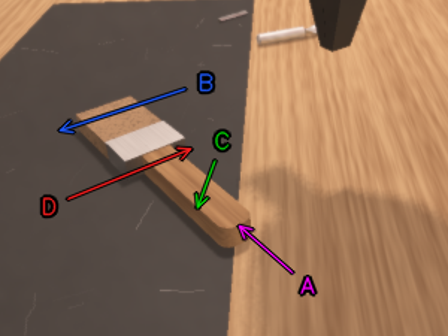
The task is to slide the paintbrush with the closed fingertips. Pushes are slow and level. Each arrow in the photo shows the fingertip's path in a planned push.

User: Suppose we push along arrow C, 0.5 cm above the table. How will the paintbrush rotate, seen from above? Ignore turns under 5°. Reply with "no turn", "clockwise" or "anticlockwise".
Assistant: clockwise
